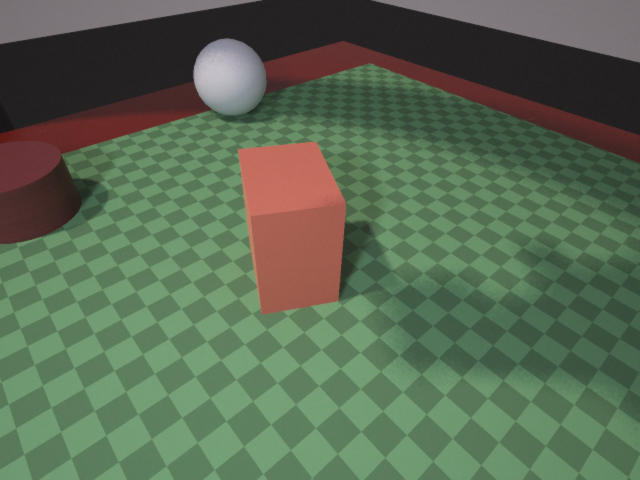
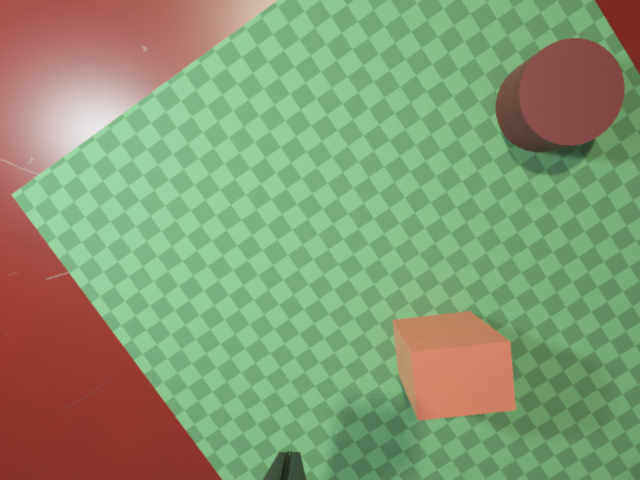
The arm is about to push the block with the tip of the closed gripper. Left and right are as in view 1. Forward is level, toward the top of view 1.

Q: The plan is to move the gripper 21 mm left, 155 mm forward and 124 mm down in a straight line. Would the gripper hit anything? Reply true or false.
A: false
